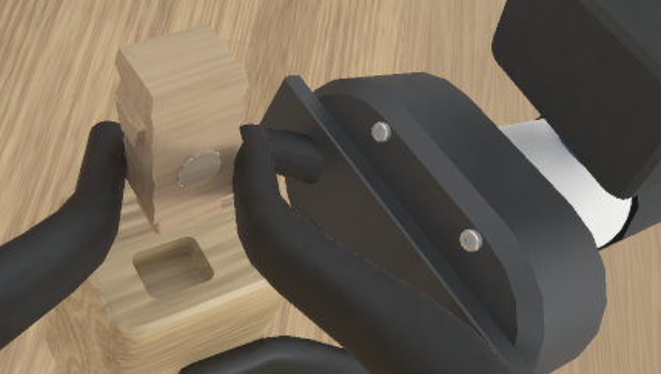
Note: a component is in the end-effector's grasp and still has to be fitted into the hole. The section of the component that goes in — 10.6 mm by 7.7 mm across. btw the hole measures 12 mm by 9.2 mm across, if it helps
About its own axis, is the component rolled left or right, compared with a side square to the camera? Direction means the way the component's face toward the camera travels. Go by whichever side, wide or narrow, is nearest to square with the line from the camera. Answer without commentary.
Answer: right
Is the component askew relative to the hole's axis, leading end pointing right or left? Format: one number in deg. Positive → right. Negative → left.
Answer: 9
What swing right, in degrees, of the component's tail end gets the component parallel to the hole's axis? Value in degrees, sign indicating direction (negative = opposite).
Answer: 9
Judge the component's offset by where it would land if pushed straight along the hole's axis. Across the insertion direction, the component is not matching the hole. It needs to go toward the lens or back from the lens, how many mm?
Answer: Back from the lens, 1.8 mm.
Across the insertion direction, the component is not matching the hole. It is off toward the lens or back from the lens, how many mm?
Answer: Toward the lens, 1.8 mm.
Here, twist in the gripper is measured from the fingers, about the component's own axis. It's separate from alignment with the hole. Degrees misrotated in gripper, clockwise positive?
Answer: -27°
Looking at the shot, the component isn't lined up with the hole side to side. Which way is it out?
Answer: Left
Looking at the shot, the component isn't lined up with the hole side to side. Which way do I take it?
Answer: Right
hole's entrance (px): x=173, y=266
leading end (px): x=178, y=205
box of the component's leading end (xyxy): [136, 177, 220, 236]
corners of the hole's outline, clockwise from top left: x=128, y=255, x=192, y=234, x=217, y=277, x=152, y=301
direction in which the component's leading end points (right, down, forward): [-0.08, 0.70, 0.71]
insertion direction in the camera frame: [-0.24, 0.68, 0.69]
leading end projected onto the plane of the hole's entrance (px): x=159, y=272
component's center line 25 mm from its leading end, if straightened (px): x=214, y=82
